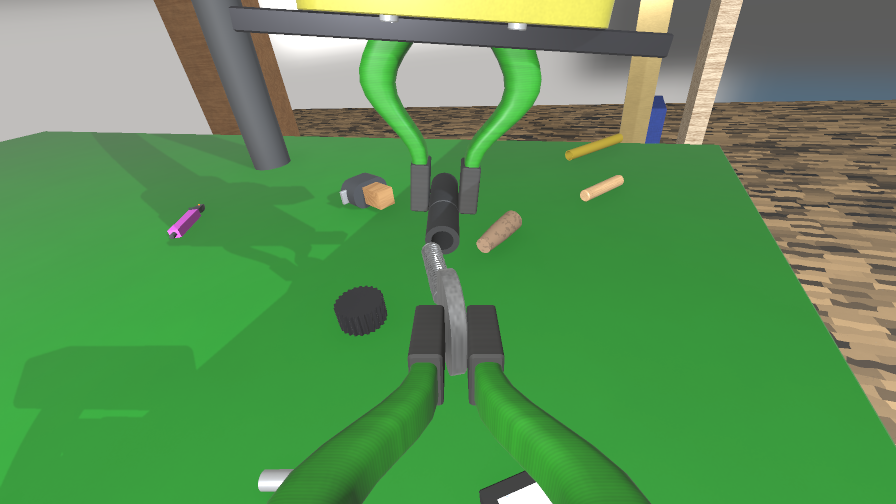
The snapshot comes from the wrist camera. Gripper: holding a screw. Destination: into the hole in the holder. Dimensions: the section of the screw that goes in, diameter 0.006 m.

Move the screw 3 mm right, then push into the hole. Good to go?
Not yet. Tilt the screw's back end 12° left, pivoting on its leading end. Then make that move, and guide it straight in.

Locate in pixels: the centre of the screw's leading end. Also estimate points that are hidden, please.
(430, 250)

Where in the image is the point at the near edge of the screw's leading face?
(431, 241)

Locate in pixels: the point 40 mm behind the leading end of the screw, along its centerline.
(459, 352)

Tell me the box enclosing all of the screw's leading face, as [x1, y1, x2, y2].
[421, 242, 440, 257]

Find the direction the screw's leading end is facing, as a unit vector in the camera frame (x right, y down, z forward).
[-0.19, -0.56, 0.81]

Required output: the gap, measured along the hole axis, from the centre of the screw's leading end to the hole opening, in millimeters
6 mm

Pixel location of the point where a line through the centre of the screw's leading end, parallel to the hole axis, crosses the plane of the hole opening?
(431, 240)

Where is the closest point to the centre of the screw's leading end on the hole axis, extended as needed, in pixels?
(441, 250)
